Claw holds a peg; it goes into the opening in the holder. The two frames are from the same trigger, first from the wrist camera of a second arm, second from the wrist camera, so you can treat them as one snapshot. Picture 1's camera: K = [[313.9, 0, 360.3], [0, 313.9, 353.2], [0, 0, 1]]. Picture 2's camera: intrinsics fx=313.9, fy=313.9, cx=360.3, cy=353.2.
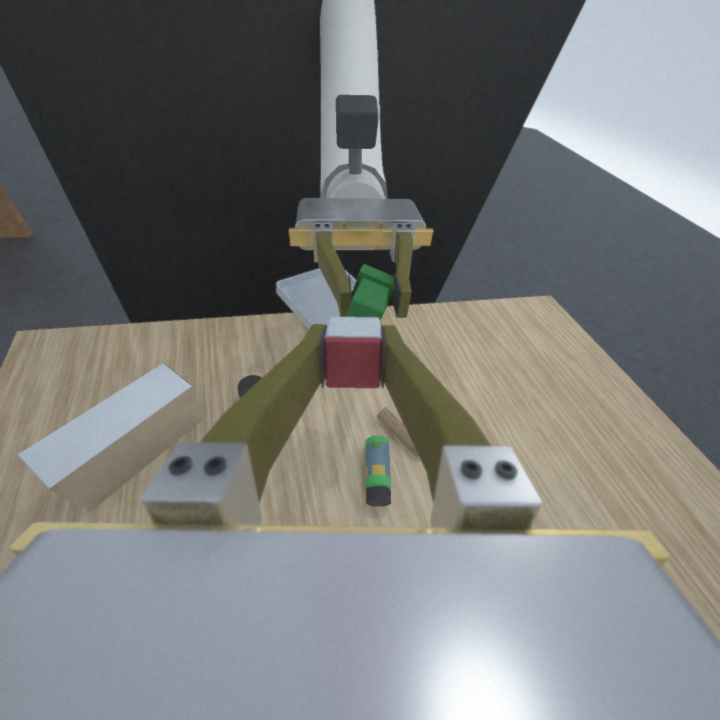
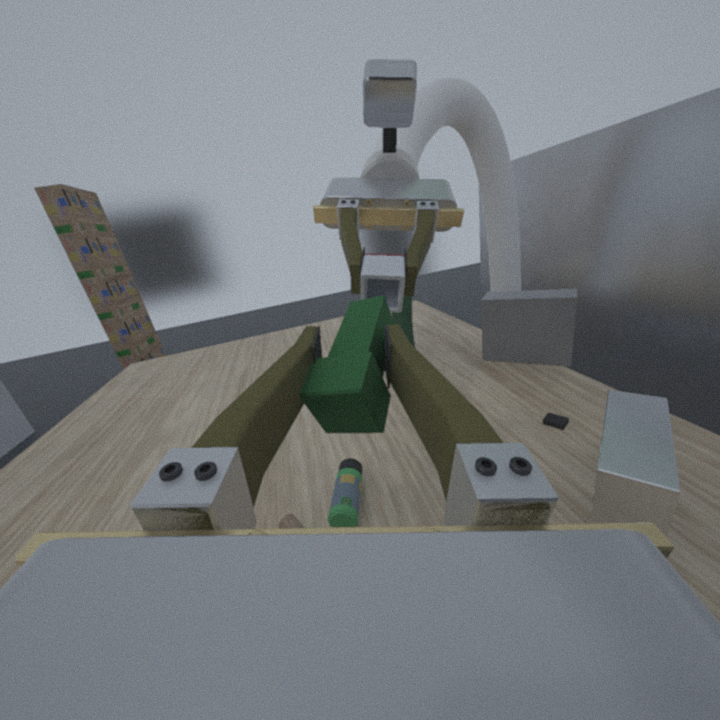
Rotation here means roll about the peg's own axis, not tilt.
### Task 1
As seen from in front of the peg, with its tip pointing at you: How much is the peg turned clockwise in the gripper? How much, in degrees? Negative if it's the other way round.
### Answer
+20.0
